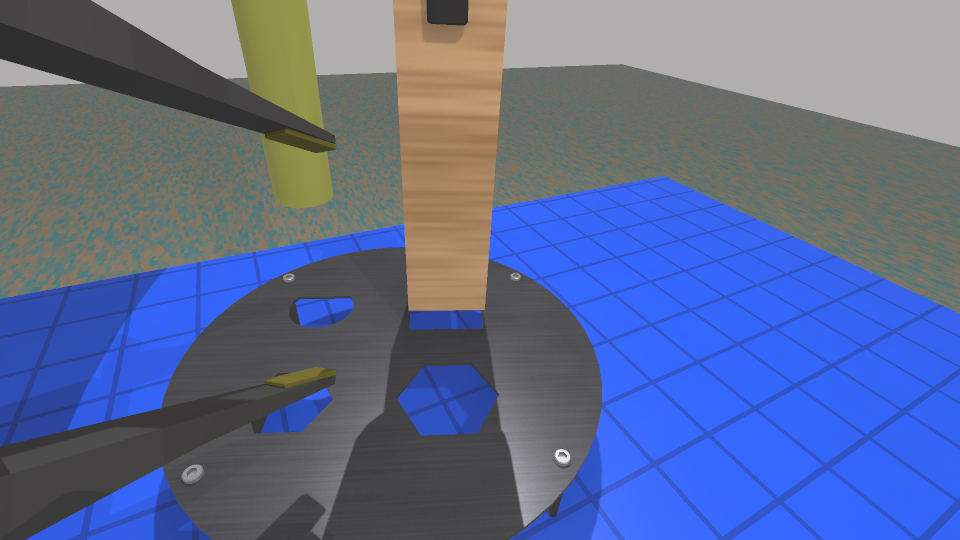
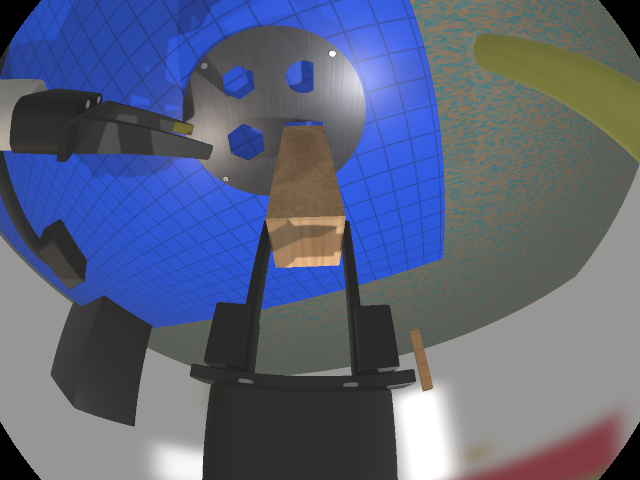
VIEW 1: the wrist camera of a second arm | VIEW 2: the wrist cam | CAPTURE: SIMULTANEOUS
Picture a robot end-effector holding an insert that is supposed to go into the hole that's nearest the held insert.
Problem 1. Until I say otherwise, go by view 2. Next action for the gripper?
It's lined up and straight, so guide it straight in.
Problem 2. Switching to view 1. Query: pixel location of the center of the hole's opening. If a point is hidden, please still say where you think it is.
(446, 305)
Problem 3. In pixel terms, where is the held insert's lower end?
(446, 289)
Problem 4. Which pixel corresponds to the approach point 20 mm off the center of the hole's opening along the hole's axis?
(446, 277)
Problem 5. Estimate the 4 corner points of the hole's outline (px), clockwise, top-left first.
(412, 285), (478, 285), (483, 328), (408, 329)
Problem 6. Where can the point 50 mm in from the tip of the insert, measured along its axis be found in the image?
(447, 210)
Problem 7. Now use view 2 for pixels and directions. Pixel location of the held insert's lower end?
(304, 142)
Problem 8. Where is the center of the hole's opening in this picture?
(304, 138)
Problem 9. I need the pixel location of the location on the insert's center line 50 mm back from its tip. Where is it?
(304, 163)
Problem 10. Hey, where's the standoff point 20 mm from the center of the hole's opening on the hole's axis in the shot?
(304, 145)
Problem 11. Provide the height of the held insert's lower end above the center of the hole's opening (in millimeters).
12.0 mm
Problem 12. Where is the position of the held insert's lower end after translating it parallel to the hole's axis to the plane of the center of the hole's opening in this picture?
(304, 138)
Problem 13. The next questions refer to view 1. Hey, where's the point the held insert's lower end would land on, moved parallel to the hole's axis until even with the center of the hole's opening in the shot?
(446, 305)
